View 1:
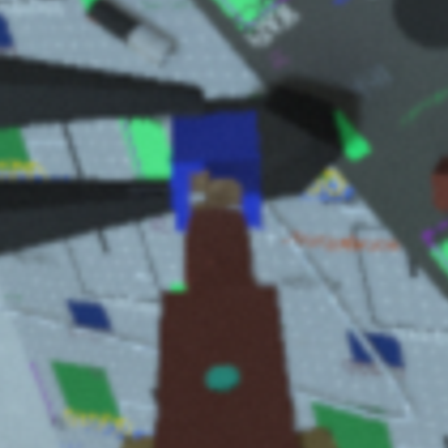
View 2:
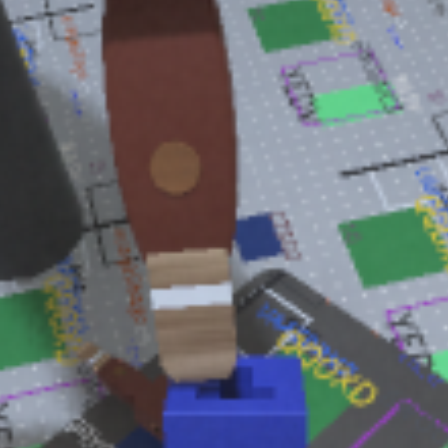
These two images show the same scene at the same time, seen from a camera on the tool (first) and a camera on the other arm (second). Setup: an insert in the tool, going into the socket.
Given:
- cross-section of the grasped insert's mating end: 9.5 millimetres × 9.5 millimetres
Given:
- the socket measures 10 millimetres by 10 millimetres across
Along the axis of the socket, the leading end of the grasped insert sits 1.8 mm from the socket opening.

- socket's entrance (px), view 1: [217, 197]
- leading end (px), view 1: [215, 185]
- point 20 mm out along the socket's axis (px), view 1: [219, 263]
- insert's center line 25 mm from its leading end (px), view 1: [218, 261]
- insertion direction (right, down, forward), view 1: [-0.07, -0.51, 0.86]
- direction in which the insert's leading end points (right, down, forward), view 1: [-0.07, -0.43, 0.90]
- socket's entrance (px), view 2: [235, 381]
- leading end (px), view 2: [203, 369]
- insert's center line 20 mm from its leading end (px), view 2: [185, 216]
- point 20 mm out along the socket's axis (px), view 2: [235, 230]
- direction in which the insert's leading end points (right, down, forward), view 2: [0.09, 0.88, 0.47]
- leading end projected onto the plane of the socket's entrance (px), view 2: [203, 382]
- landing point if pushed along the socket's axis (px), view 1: [215, 180]

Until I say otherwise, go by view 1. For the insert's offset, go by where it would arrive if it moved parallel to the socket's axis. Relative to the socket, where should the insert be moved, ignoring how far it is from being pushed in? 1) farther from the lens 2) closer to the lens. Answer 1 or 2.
1

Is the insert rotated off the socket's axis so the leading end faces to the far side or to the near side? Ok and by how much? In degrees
far side, 4.9°

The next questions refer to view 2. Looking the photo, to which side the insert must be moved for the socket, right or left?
Right

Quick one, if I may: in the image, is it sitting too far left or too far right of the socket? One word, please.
left
